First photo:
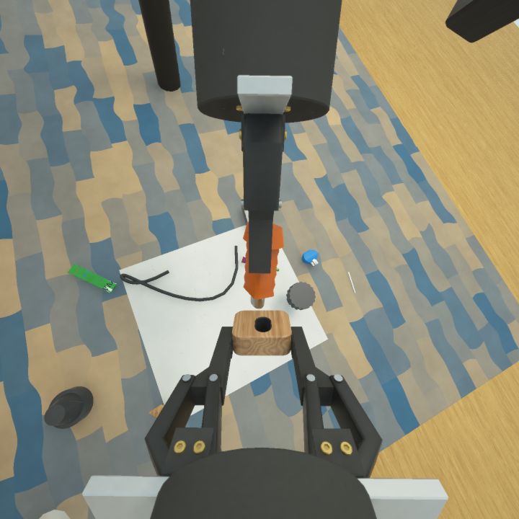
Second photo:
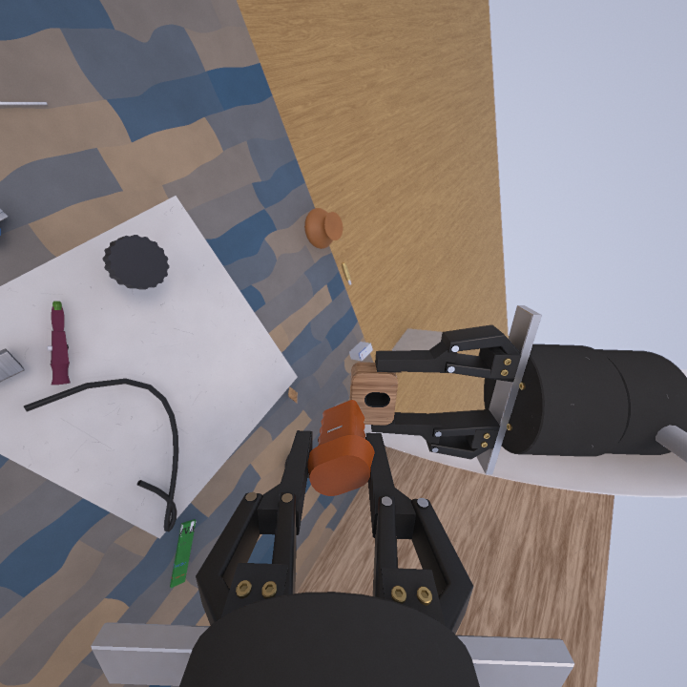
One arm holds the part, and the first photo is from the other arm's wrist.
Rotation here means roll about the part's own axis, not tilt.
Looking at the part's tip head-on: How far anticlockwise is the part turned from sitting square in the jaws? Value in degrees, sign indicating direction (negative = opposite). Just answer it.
-28
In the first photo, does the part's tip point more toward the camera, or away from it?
Away
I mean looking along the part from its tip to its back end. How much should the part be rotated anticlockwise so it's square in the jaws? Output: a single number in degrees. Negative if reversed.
28
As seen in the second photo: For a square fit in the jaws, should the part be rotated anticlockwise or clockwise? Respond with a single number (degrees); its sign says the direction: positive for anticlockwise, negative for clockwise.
-28
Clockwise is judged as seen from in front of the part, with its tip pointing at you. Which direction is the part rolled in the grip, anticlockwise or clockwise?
Clockwise
